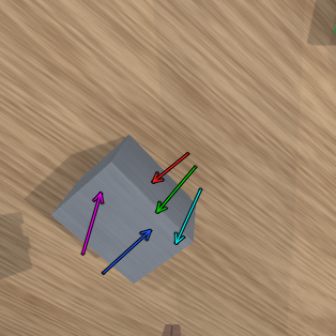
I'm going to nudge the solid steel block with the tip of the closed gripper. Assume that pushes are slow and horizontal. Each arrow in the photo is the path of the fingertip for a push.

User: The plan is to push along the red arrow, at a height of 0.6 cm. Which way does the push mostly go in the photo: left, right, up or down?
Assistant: left

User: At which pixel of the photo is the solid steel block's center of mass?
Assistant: (131, 208)

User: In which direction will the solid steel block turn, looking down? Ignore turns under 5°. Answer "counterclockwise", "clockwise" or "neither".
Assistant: neither
